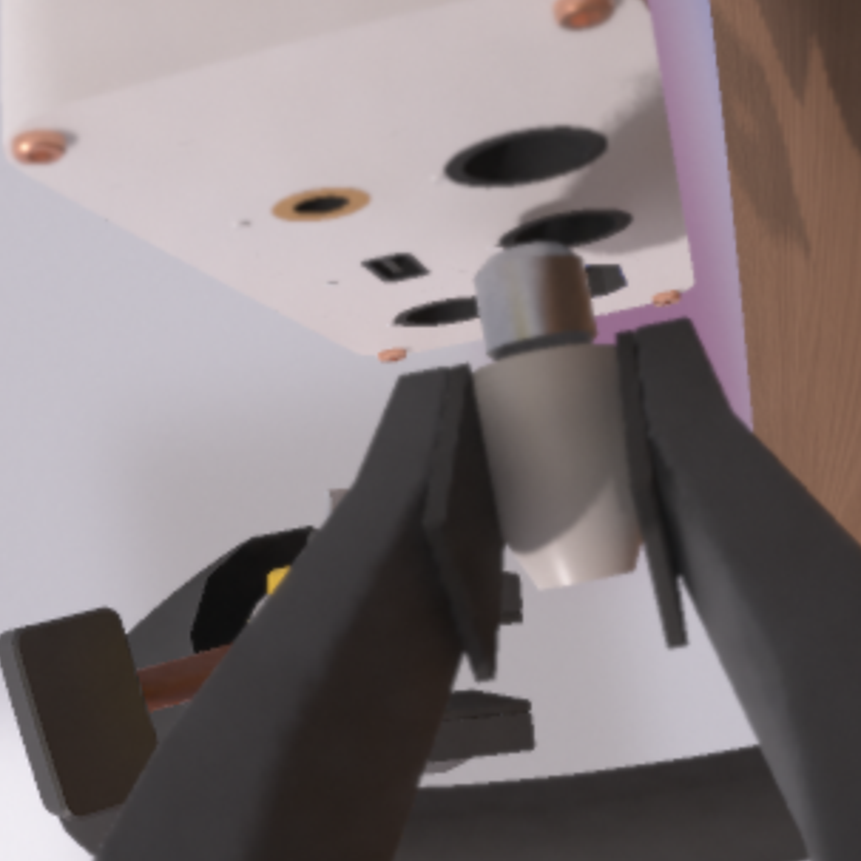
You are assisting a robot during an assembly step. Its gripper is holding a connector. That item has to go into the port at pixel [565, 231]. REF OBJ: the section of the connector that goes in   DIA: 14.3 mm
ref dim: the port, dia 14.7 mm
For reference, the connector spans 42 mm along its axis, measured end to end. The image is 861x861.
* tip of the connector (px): (525, 254)
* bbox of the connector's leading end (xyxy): [487, 242, 563, 265]
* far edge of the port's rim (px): (567, 244)
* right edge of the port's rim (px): (617, 221)
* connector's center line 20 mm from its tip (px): (554, 408)
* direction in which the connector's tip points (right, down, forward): [-0.18, -0.95, 0.24]
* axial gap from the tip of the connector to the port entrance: 0.57 cm
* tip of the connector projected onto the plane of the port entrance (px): (517, 212)

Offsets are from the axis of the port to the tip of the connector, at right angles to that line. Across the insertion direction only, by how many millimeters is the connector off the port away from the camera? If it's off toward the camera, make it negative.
-13.2 mm

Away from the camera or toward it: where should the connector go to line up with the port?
Away from it
